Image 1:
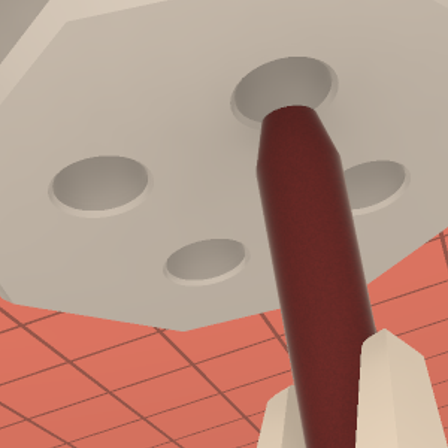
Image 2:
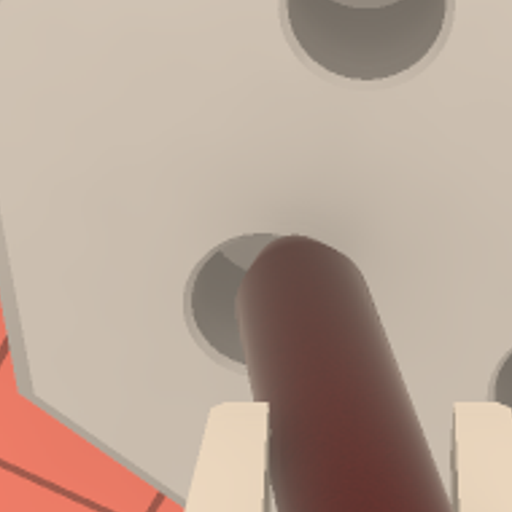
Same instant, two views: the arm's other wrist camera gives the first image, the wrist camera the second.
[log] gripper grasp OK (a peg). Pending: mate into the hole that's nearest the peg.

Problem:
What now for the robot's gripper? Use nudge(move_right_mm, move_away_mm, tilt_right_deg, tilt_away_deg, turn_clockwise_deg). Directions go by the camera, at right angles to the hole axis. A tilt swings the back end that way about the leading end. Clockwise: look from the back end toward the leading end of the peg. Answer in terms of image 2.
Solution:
nudge(-2.4, 3.7, -8, 4, 0)
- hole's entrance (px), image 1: (284, 95)
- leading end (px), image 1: (289, 120)
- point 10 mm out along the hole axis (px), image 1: (303, 158)
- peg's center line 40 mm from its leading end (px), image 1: (344, 406)
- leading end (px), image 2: (293, 275)
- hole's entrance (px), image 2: (263, 307)
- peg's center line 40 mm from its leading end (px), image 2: (357, 491)
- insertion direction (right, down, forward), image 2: [0.00, -0.52, 0.86]
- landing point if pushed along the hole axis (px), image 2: (294, 272)
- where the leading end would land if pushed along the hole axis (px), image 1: (288, 116)
